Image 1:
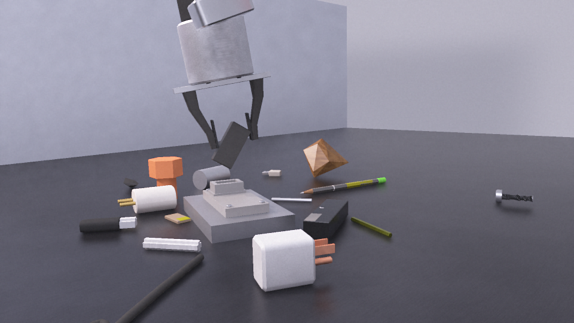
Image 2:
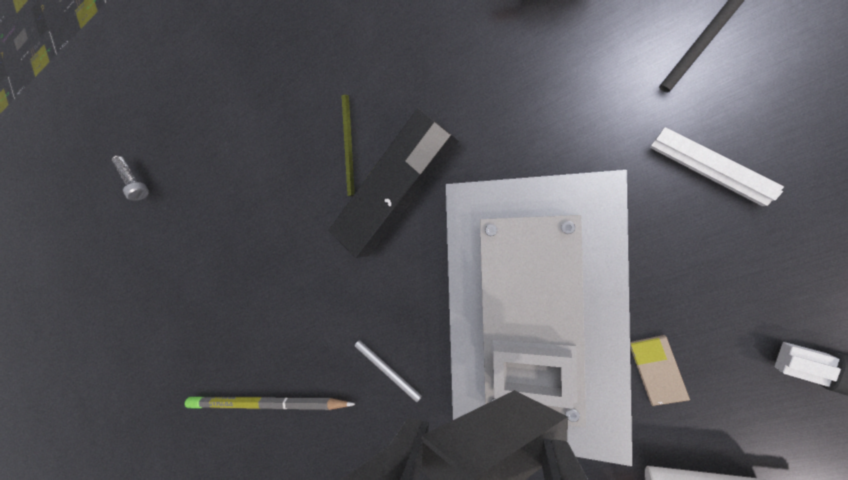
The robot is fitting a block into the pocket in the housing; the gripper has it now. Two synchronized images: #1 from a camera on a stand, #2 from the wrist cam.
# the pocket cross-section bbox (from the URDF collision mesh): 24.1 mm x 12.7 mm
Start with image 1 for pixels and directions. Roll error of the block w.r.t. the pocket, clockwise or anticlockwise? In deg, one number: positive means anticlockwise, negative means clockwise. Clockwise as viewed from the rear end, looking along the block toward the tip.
-4
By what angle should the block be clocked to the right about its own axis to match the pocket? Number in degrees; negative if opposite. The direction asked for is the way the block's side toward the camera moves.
4
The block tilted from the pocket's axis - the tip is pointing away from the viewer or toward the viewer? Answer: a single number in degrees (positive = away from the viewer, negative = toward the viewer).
-10
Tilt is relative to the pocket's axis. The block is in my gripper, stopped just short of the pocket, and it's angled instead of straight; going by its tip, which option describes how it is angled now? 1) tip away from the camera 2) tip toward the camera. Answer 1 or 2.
2
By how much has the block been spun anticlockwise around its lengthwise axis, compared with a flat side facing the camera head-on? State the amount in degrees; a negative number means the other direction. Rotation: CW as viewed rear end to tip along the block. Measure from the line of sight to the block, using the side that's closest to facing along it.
13
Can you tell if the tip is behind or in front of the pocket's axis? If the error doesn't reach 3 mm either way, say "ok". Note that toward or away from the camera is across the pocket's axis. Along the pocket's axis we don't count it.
behind
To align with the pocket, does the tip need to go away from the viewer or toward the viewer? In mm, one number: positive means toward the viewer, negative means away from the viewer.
5
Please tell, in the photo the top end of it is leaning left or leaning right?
right
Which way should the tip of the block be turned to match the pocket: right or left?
Right
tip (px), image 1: (220, 164)
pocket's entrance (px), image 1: (226, 181)
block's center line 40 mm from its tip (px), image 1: (237, 132)
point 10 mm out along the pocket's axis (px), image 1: (226, 172)
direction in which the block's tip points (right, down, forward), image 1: [-0.46, 0.88, -0.09]
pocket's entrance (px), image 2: (531, 379)
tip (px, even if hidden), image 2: (540, 416)
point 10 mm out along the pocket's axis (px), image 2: (530, 388)
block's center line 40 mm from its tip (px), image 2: (464, 462)
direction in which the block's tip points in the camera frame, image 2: [0.79, -0.05, 0.61]
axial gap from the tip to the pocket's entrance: 19 mm
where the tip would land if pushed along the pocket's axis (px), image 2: (542, 394)
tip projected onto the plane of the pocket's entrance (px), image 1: (221, 181)
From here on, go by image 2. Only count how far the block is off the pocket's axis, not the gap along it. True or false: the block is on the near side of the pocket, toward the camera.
False
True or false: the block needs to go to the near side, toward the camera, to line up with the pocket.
True
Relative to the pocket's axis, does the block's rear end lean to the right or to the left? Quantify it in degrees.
left, 31°
